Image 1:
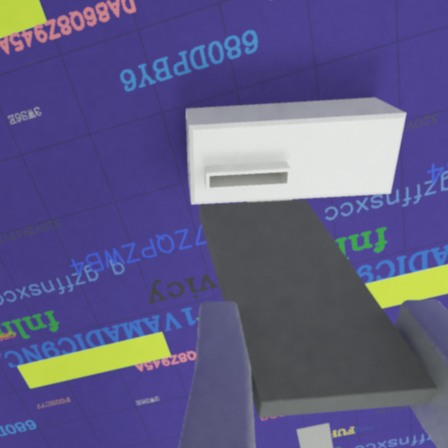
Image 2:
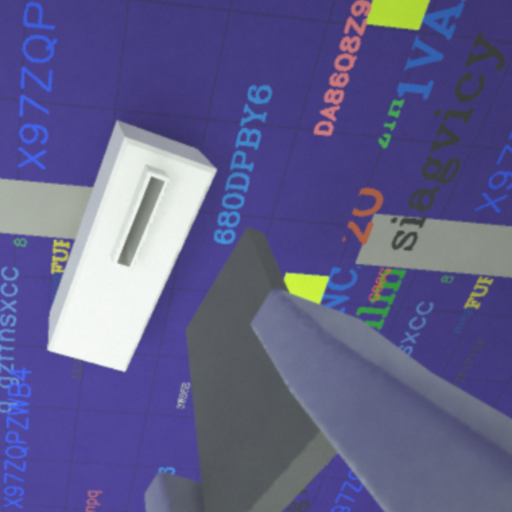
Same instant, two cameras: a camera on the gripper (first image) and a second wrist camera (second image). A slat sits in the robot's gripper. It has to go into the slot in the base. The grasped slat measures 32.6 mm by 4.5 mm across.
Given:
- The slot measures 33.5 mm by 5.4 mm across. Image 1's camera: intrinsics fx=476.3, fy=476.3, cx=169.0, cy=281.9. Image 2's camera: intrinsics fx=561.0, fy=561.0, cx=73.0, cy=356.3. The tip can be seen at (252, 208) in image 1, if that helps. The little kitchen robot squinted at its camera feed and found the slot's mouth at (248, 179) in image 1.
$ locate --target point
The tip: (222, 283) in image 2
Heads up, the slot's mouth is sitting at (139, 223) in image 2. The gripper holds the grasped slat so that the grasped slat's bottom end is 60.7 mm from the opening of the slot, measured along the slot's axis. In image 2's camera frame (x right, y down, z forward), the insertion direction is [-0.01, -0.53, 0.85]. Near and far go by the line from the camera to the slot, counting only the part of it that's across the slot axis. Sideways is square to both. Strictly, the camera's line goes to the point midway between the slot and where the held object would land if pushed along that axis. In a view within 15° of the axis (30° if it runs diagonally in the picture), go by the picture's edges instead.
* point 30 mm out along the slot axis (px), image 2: (150, 254)

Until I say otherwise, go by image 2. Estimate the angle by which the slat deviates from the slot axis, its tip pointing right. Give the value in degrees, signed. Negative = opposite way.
8

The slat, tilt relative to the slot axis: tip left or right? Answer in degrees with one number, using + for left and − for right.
-8
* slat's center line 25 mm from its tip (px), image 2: (234, 333)
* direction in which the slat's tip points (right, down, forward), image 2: [0.11, -0.56, 0.82]
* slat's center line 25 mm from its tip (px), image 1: (274, 253)
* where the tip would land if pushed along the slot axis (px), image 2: (181, 212)
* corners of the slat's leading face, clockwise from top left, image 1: (199, 204), (305, 199), (303, 212), (199, 217)
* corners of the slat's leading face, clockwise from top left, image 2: (247, 226), (263, 233), (200, 334), (185, 328)
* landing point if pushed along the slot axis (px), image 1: (229, 151)

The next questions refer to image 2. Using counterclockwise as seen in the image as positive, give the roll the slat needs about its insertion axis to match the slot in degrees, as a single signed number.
3
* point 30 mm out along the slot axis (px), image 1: (260, 206)

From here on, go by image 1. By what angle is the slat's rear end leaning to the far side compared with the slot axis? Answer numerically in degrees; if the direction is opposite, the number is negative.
7
